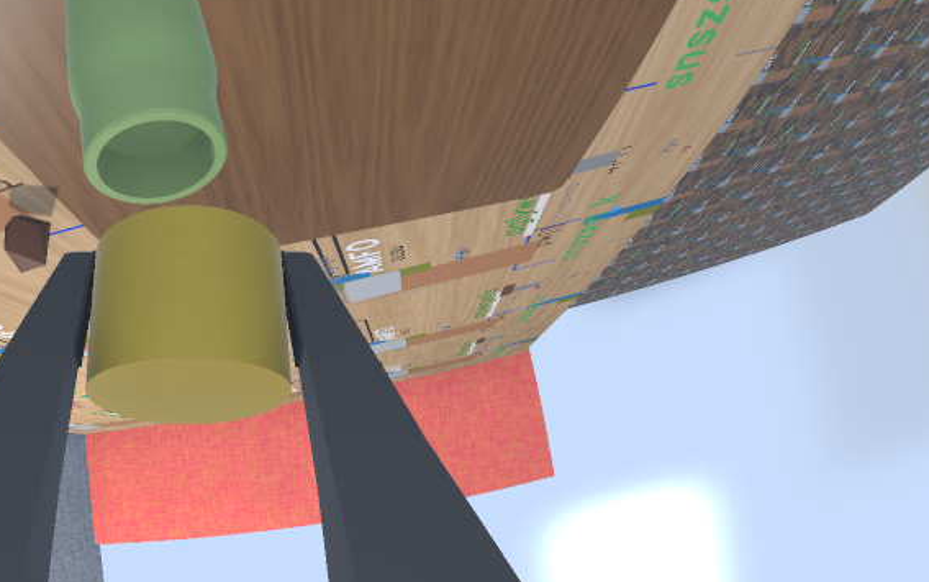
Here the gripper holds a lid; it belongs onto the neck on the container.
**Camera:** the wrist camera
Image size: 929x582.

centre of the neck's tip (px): x=156, y=161
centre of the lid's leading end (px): x=188, y=258
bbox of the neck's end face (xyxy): [86, 112, 225, 203]
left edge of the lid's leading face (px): x=98, y=261
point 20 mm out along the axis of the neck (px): x=172, y=253
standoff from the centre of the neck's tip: 2.03 cm
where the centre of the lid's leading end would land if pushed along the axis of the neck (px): x=171, y=165
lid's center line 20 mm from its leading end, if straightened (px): x=209, y=368
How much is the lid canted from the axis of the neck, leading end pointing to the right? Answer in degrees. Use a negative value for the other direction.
9
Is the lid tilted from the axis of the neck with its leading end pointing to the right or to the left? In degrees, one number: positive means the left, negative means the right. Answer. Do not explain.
-9
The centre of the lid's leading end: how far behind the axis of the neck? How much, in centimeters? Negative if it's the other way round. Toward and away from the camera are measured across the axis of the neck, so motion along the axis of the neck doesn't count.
0.17
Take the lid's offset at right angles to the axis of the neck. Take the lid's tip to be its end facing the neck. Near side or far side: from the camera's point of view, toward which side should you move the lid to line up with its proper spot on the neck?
Near side
